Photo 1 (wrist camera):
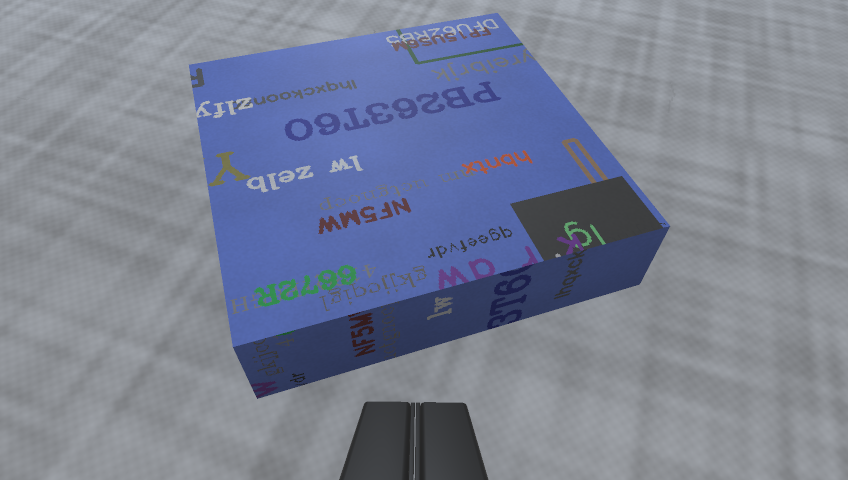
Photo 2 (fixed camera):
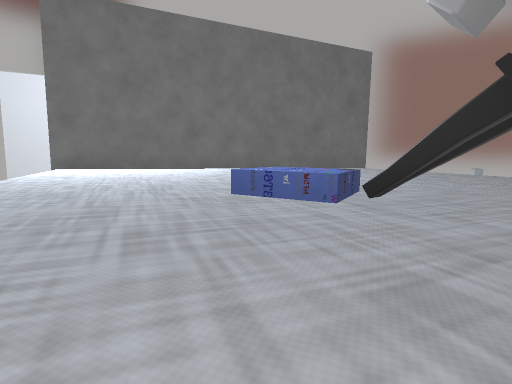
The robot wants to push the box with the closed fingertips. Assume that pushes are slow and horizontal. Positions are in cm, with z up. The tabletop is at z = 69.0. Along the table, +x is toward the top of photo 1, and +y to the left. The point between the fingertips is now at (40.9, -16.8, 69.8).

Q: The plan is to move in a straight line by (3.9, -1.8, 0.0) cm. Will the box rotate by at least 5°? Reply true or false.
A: true

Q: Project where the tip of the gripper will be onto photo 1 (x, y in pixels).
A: (492, 273)

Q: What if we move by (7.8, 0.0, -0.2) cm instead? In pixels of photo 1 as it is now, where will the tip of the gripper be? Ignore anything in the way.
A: (417, 166)

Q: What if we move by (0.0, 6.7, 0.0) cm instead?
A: (72, 426)
